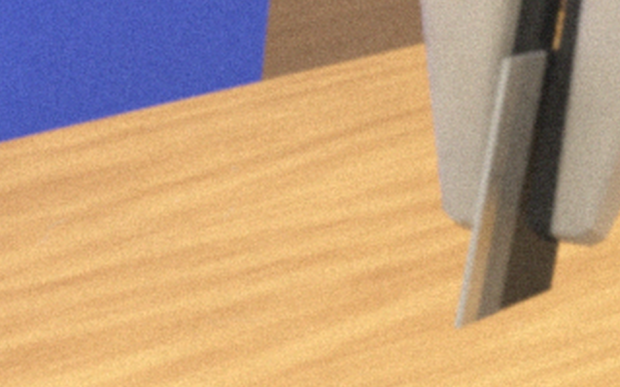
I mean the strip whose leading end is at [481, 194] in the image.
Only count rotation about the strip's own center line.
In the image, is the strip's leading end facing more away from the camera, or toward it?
Toward

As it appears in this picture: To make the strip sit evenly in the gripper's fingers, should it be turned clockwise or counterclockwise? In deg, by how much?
Counterclockwise, 5°
